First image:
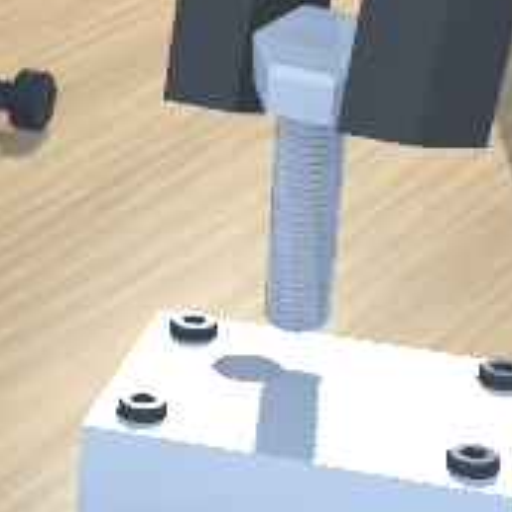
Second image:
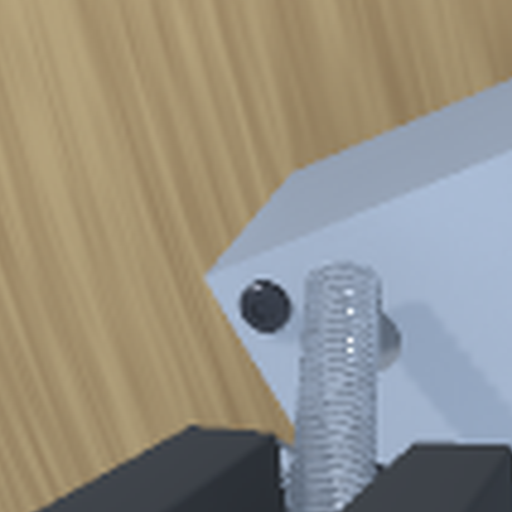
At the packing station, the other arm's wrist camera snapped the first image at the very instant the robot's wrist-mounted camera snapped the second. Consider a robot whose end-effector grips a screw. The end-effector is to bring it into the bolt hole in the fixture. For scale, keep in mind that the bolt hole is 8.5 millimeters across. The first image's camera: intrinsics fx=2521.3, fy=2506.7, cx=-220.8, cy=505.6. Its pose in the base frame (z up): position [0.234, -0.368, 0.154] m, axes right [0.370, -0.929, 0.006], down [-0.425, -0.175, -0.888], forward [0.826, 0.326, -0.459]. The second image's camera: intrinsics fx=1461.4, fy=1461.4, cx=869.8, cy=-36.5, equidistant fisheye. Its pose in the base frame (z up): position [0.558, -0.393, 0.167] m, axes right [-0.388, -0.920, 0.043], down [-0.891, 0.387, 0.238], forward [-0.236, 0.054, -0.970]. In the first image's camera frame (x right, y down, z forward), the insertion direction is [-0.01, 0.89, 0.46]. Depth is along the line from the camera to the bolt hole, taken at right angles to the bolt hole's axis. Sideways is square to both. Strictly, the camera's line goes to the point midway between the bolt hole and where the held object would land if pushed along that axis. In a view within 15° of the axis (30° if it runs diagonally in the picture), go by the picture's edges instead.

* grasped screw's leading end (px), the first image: (297, 312)
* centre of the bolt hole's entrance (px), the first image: (247, 367)
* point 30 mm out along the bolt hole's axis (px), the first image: (272, 126)
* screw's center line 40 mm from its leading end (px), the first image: (317, 47)
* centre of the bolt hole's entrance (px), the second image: (364, 338)
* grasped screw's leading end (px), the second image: (344, 284)
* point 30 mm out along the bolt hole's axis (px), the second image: (279, 491)
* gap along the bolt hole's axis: 5 mm
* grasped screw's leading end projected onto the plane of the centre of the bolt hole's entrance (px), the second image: (356, 265)
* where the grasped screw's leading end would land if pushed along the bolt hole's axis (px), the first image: (293, 347)

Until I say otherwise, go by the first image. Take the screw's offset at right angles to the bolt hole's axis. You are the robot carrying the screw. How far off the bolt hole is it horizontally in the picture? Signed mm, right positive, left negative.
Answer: +5 mm

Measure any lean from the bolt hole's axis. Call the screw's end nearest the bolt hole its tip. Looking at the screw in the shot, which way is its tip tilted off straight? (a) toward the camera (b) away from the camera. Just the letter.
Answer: b

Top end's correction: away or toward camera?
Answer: away

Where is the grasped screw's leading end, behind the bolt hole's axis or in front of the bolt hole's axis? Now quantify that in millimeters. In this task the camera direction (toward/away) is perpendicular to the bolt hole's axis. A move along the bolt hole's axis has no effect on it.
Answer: behind, 7 mm

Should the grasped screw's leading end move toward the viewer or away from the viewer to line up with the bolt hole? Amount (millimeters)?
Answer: toward, 7 mm

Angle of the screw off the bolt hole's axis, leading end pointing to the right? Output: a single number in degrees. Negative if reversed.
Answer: 2

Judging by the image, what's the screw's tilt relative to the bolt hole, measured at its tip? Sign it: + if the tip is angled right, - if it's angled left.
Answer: 2°
